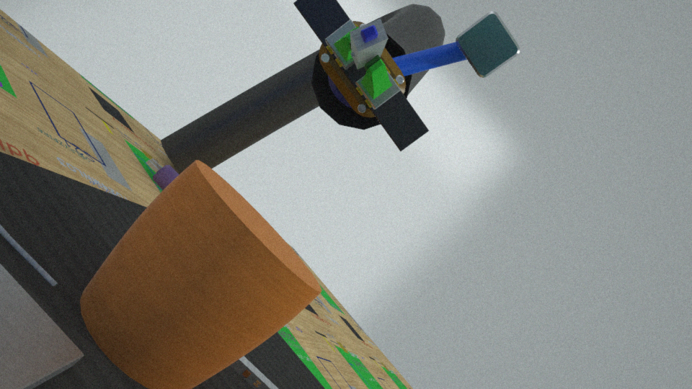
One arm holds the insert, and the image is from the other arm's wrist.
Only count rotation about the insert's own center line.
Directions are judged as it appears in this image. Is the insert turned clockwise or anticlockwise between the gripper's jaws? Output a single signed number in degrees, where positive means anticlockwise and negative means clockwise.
-14
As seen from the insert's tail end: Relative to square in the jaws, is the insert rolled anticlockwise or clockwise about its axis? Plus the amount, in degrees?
14° anticlockwise
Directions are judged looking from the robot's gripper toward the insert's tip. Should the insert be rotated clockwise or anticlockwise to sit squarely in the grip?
clockwise
